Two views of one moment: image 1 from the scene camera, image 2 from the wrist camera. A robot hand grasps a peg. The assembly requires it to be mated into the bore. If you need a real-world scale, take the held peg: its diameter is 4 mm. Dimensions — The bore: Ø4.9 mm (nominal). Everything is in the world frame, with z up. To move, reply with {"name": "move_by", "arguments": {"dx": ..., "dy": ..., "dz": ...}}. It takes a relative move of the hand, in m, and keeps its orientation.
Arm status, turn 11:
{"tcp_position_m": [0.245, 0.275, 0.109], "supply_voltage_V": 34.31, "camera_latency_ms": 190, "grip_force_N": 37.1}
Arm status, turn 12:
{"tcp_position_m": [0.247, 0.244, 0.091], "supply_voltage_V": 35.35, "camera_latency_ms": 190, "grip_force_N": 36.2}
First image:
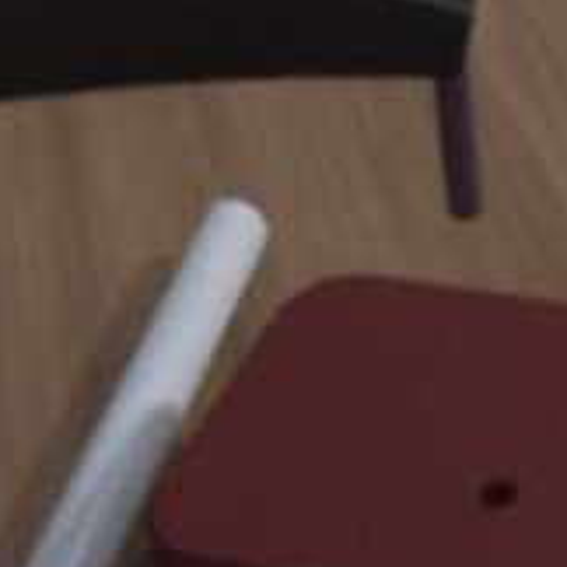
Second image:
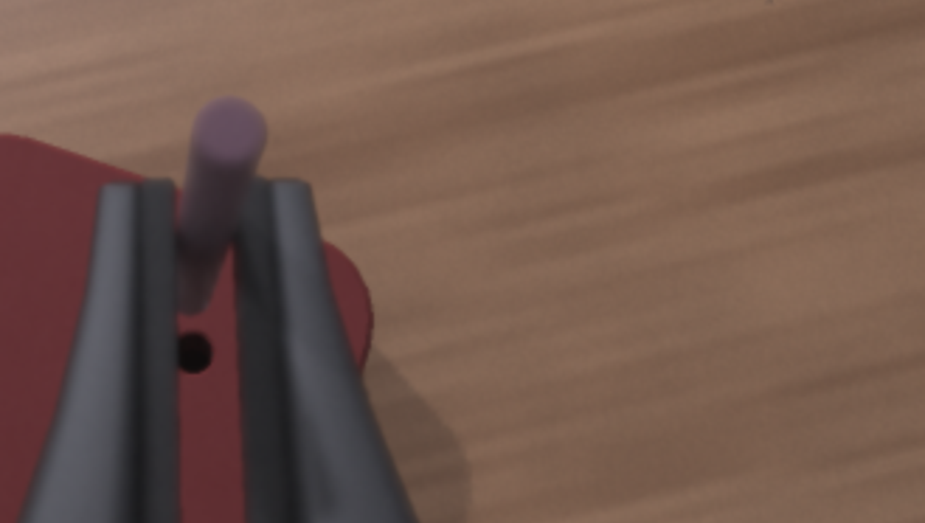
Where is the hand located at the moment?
[0.247, 0.244, 0.091]
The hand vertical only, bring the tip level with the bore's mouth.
{"name": "move_by", "arguments": {"dx": 0.000, "dy": 0.000, "dz": -0.041}}
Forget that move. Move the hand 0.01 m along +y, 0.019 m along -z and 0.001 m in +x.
{"name": "move_by", "arguments": {"dx": 0.001, "dy": 0.010, "dz": -0.019}}
